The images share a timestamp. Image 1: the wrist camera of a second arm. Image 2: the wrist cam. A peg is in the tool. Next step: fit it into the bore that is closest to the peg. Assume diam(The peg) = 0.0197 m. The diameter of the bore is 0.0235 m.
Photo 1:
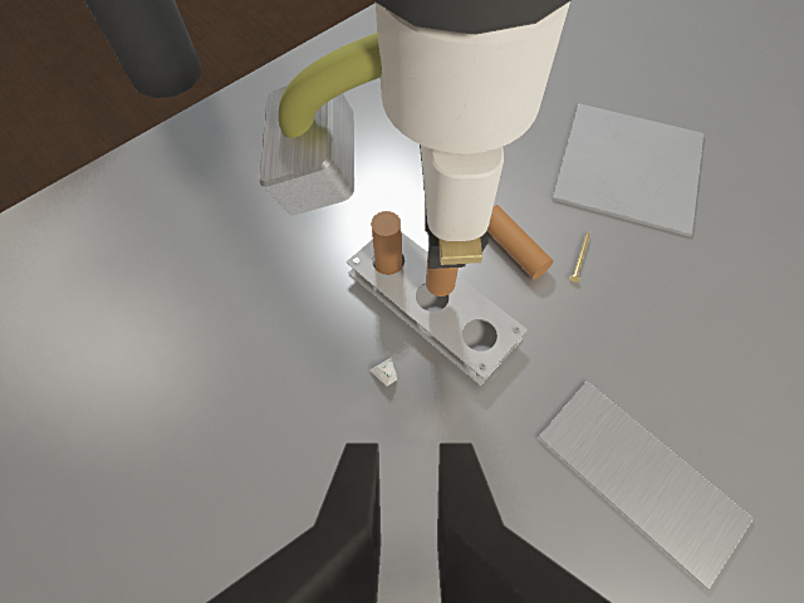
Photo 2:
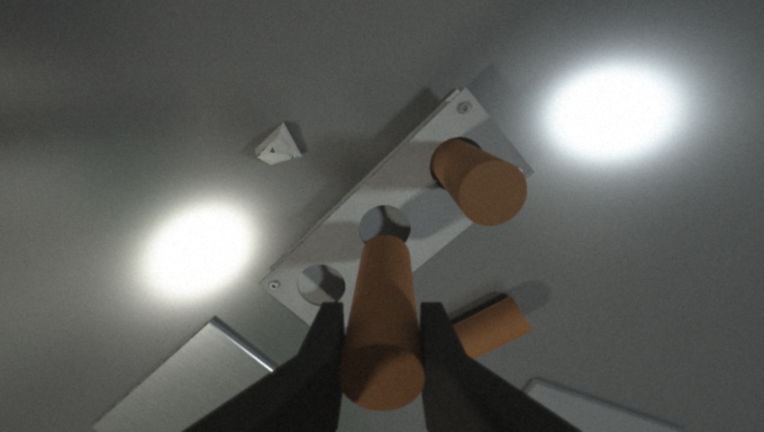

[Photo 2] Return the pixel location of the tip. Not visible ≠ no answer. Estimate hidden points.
(385, 257)

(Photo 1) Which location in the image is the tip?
(440, 283)

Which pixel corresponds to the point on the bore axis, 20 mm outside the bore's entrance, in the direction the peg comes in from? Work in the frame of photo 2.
(385, 248)

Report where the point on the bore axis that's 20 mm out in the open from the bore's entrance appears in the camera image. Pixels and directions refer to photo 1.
(433, 282)

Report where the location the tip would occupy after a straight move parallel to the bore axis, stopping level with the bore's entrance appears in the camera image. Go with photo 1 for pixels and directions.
(438, 295)

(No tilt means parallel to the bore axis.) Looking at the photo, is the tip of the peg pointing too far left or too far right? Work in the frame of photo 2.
It's pointing too far right.

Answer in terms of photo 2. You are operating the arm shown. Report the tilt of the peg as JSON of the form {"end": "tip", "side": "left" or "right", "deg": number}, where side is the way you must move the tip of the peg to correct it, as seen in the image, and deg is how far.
{"end": "tip", "side": "left", "deg": 2}

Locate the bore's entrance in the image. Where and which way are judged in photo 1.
(432, 296)

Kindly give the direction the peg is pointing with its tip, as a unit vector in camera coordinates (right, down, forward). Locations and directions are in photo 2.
[0.03, -0.33, 0.94]

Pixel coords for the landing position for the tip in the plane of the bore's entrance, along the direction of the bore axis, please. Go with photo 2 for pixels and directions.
(385, 238)

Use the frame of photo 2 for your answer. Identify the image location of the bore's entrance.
(384, 229)

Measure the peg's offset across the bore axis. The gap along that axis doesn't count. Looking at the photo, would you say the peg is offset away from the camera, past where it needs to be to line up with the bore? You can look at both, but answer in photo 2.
Yes

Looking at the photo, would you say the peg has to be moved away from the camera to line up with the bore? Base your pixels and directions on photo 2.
No

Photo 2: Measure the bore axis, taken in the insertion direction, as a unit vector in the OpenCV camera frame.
[0.00, -0.33, 0.94]

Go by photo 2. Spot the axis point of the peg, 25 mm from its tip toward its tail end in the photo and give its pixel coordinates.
(384, 291)

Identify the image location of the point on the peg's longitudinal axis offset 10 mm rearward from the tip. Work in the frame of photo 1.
(441, 275)

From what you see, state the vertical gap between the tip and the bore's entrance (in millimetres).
18 mm
